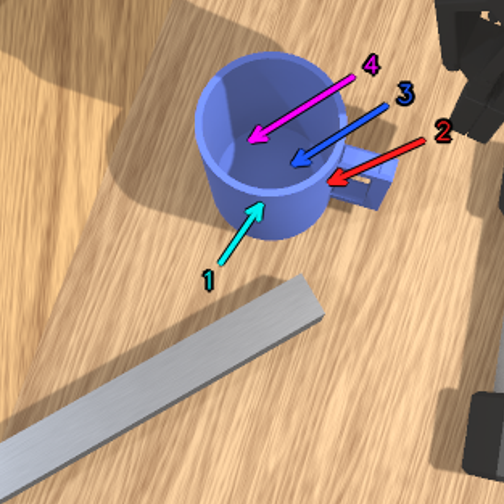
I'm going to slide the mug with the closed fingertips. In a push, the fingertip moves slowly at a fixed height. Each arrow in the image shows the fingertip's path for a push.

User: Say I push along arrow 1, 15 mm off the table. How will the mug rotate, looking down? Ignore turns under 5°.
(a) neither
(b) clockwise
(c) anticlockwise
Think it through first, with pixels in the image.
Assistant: The push goes from [220, 262] to [260, 205].
In the image, it goes mostly up.
The center of mass is at [282, 162]. Projected to the push's height, it's at [281, 175].
The push's line passes through the center of mass.
Pushing up, through the center of mass, slides it with almost no turn.
Answer: a
